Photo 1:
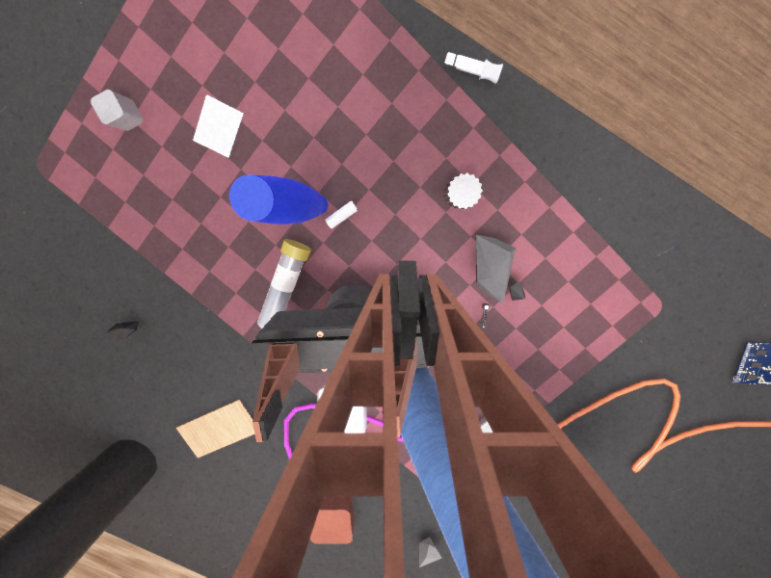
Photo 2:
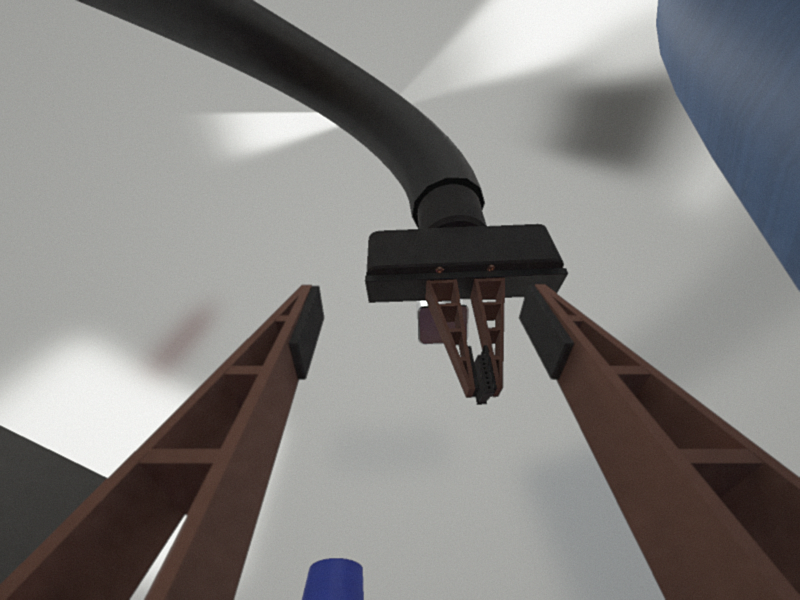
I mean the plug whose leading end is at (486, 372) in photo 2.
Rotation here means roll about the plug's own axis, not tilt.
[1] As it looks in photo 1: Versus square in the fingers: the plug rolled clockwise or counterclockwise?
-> Clockwise
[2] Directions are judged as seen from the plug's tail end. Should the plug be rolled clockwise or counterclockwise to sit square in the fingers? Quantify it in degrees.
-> Counterclockwise, 2°
